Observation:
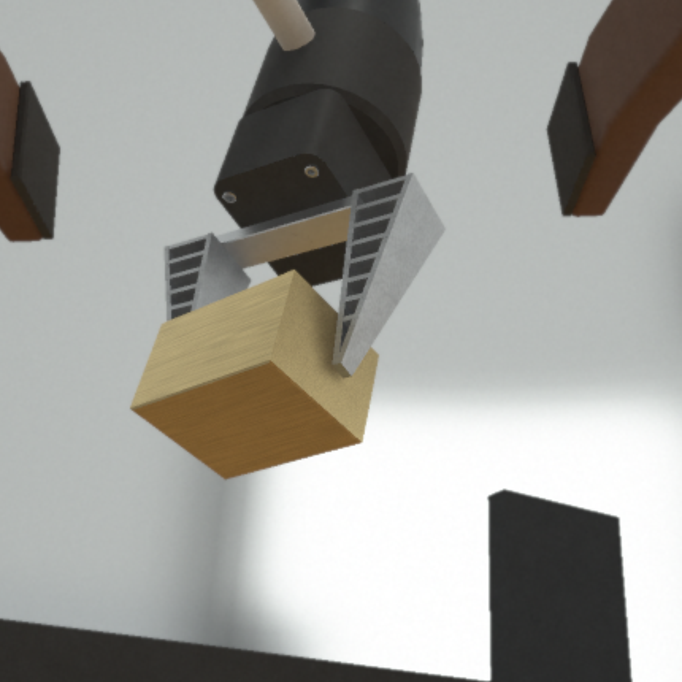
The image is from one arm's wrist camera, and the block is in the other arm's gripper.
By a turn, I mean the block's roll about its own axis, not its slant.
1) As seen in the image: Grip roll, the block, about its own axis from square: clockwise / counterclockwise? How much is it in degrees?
counterclockwise, 8°
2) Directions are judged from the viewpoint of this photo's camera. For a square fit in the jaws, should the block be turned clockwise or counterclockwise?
clockwise
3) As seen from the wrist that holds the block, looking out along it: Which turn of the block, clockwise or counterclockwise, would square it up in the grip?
counterclockwise
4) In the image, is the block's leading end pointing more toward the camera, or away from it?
toward
